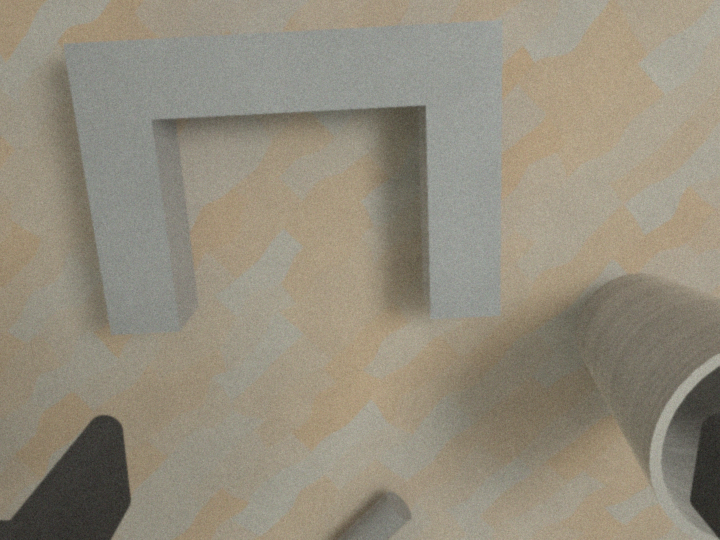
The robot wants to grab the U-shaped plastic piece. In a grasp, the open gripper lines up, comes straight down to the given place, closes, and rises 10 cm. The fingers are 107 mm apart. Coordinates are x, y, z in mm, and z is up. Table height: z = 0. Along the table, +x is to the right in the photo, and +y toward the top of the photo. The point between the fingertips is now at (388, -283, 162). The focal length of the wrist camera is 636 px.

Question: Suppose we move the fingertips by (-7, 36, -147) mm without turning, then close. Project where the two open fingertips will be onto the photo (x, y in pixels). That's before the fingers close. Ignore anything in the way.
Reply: (231, 176) and (501, 175)

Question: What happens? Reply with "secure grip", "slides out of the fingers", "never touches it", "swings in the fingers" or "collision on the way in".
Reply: secure grip

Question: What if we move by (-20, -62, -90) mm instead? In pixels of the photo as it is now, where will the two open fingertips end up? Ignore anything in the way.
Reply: (176, 477) and (481, 476)

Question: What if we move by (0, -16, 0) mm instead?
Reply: (135, 535) and (682, 533)
